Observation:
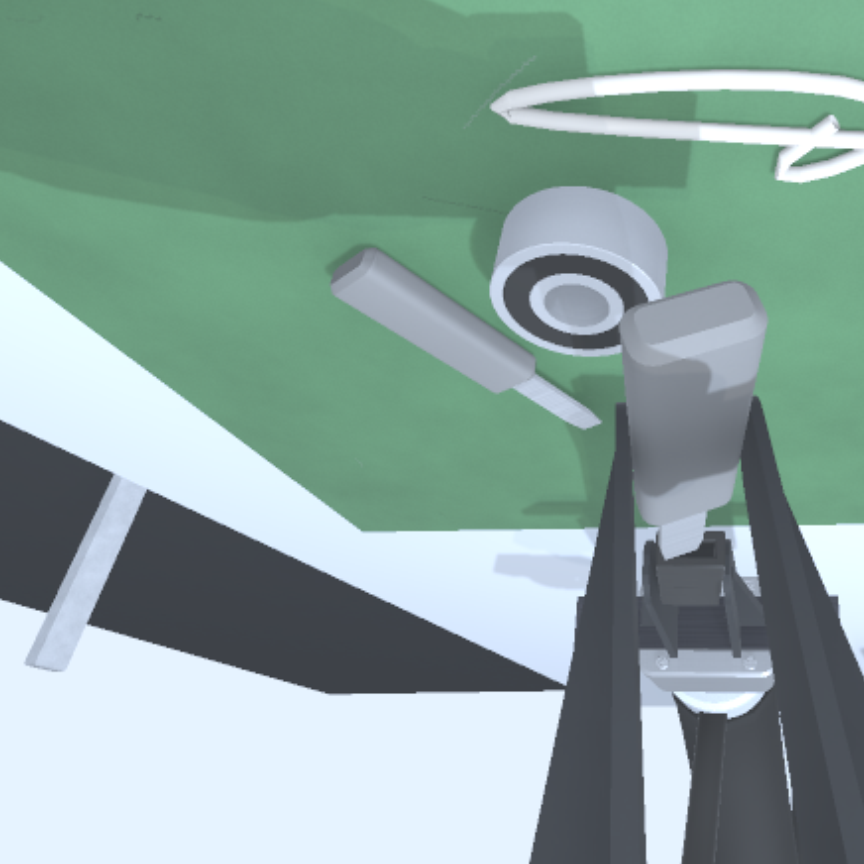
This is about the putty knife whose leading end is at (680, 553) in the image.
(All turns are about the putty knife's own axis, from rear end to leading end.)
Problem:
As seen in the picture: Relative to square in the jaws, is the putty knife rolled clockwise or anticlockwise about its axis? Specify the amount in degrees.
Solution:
15.6 degrees anticlockwise
